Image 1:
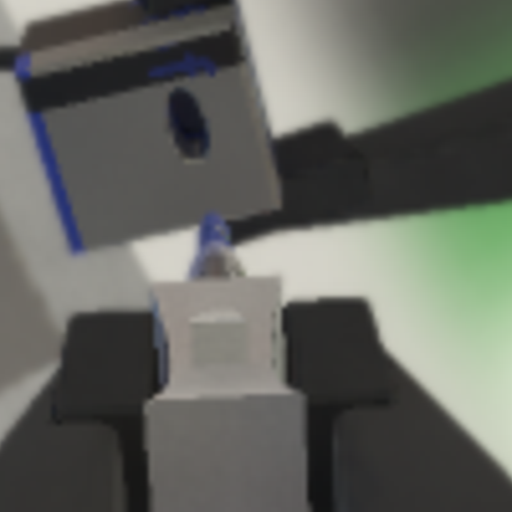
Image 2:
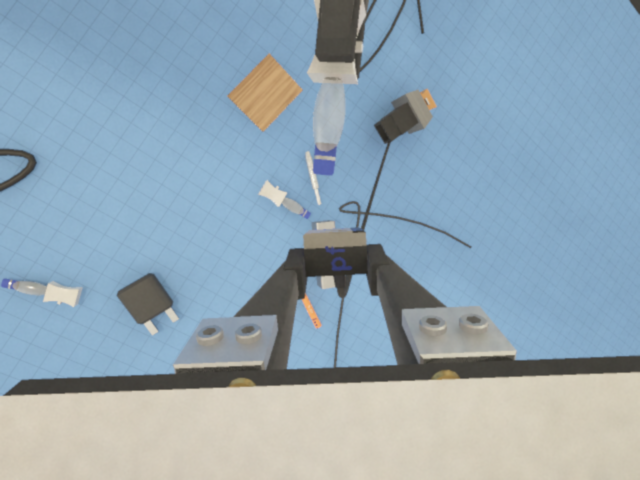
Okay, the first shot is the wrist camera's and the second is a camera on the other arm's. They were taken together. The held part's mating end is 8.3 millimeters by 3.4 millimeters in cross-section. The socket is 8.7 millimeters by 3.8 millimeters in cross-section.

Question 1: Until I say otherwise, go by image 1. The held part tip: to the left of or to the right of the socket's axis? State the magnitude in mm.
2.6 mm right

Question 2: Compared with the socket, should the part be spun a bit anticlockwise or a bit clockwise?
anticlockwise

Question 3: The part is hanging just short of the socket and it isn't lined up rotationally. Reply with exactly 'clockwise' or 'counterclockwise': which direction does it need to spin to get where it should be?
counterclockwise

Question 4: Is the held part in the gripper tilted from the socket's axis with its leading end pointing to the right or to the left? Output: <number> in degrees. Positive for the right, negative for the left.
0

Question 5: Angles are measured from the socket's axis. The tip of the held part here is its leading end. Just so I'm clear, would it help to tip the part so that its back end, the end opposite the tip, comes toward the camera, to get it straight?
No

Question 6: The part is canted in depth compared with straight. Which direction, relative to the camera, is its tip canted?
Away from the camera

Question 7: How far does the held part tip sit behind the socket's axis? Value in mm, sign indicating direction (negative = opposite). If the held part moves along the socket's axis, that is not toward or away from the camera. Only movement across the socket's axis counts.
3.6

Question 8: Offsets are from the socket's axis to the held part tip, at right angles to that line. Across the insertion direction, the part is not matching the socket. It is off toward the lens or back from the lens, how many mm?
Back from the lens, 3.6 mm.
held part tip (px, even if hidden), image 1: (214, 248)
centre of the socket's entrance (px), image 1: (187, 126)
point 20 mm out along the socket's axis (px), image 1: (187, 209)
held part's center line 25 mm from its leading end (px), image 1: (219, 338)
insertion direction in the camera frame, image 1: [0.04, -0.47, 0.88]
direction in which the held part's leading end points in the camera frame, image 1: [0.04, -0.31, 0.95]
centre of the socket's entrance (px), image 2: (336, 230)
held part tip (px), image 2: (322, 174)
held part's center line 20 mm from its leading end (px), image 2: (328, 119)
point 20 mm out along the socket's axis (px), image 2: (334, 178)
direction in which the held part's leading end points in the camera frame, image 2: [-0.11, 0.99, 0.13]
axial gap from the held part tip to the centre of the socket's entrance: 21.3 mm
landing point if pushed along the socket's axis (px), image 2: (326, 231)
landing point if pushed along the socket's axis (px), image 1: (211, 157)

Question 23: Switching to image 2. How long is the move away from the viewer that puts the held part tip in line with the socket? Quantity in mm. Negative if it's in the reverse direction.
1.7

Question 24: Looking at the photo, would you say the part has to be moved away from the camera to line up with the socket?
Yes
